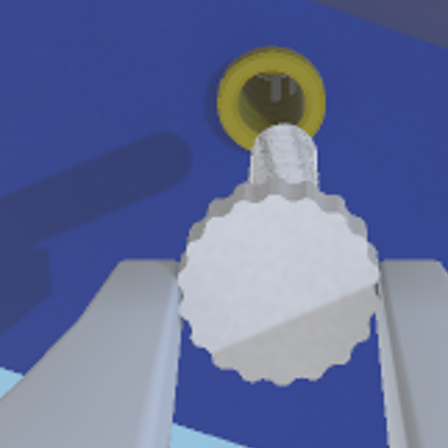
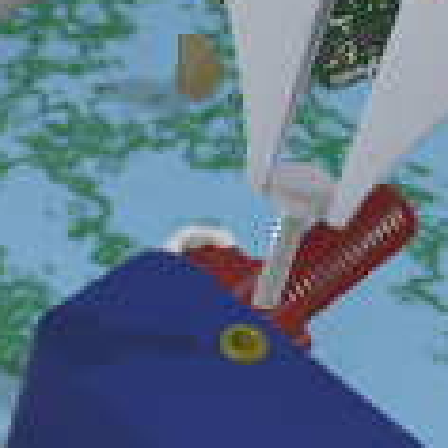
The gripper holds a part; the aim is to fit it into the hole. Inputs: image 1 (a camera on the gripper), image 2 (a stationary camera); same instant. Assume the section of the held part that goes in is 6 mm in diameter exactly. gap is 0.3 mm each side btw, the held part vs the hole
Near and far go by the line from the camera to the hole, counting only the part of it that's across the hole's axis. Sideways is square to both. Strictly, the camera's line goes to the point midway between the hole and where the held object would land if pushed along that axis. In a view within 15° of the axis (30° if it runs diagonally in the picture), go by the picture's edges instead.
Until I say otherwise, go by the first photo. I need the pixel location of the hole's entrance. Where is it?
[271, 105]
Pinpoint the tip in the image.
[284, 154]
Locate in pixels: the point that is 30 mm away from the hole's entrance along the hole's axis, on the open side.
[269, 221]
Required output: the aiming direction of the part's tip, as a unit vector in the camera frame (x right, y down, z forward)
[0.01, -0.26, 0.96]
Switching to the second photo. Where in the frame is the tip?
[264, 301]
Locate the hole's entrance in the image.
[244, 339]
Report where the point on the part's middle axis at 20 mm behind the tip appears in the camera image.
[288, 232]
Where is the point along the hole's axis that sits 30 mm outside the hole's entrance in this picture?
[278, 244]
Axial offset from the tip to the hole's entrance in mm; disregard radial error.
13.4 mm
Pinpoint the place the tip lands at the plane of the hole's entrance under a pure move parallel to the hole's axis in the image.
[249, 342]
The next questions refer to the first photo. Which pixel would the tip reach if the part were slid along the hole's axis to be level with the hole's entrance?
[283, 107]
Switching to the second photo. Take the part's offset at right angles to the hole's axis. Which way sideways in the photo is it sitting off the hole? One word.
right
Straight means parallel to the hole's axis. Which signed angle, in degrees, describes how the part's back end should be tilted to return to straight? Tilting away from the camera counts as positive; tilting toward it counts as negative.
-3°
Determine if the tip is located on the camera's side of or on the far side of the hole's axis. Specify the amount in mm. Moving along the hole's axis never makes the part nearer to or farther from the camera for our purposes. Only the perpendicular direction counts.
0.4 mm to the camera's side
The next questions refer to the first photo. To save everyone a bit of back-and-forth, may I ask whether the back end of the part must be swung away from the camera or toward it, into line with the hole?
Away
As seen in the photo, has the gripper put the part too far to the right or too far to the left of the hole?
It has put it too far to the right.
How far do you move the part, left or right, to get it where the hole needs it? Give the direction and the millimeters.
1.2 mm left
